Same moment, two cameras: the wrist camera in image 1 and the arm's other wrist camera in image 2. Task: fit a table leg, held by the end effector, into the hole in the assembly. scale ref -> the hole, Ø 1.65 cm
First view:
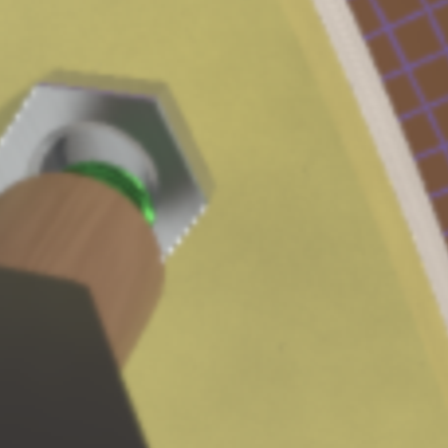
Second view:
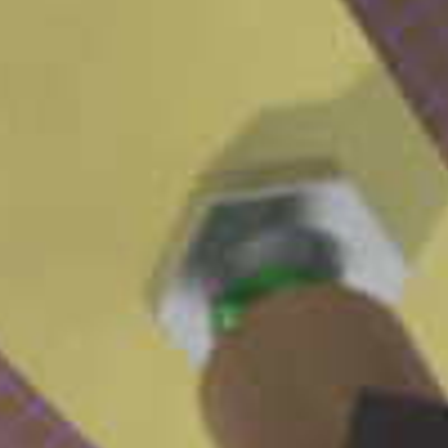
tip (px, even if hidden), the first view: [100, 211]
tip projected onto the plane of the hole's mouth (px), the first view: [110, 195]
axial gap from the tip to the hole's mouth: 5.9 mm
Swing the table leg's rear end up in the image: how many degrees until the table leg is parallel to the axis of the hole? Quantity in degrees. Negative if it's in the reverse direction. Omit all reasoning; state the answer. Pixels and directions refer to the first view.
3
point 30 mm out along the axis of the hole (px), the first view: [25, 281]
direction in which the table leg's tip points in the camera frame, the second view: [-0.34, -0.46, 0.82]
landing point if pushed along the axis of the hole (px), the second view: [262, 295]
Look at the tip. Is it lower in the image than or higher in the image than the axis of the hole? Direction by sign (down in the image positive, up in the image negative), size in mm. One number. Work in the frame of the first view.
0.6
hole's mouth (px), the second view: [285, 296]
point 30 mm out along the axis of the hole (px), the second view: [356, 438]
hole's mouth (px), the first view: [91, 188]
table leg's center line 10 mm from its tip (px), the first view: [79, 244]
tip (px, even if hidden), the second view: [274, 320]
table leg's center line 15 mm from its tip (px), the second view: [308, 384]
